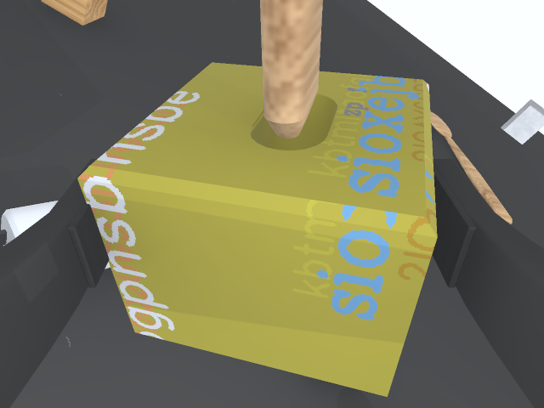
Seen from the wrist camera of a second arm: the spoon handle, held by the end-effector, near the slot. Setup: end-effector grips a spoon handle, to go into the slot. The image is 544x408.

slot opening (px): (295, 117)
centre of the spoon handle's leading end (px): (292, 124)
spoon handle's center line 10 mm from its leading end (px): (293, 62)
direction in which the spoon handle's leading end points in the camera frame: [0.02, 0.79, 0.61]
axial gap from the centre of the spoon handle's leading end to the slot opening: 0.2 mm
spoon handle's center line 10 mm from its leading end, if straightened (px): (293, 62)
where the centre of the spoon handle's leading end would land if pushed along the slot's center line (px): (292, 125)
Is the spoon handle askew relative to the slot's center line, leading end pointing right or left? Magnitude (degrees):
0°
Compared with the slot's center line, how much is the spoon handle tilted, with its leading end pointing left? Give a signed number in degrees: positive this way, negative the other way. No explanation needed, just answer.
0
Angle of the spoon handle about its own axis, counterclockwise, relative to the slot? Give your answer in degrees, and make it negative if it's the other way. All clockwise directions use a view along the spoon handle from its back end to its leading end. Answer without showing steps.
0
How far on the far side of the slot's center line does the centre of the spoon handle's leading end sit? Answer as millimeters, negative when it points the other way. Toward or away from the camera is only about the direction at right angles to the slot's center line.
-2.8
